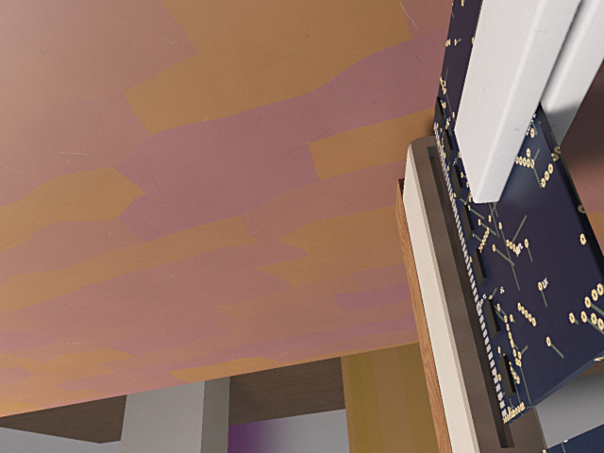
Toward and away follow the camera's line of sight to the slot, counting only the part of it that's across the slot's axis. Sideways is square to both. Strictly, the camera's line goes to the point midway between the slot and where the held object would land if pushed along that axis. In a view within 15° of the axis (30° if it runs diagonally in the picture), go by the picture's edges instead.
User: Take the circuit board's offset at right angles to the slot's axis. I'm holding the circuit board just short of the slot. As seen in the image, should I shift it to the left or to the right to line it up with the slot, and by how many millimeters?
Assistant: To the right, 1.6 mm
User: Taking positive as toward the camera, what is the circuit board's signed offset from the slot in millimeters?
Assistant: -3.3 mm
